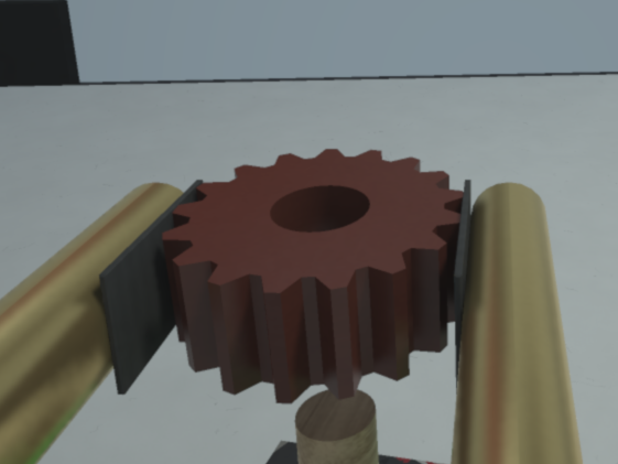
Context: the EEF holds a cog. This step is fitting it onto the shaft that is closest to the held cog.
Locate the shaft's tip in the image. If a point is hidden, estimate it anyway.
(335, 413)
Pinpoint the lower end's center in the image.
(328, 303)
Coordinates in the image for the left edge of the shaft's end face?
(294, 419)
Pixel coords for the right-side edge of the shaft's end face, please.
(375, 406)
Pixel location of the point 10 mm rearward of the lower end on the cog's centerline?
(322, 235)
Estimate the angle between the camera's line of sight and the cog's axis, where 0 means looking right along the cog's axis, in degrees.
55
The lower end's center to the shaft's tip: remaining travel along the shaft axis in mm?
16.8 mm
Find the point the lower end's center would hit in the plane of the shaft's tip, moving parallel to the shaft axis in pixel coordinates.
(335, 412)
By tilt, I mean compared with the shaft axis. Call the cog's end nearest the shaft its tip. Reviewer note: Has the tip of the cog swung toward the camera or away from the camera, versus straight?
The tip has swung 4° away from the camera.
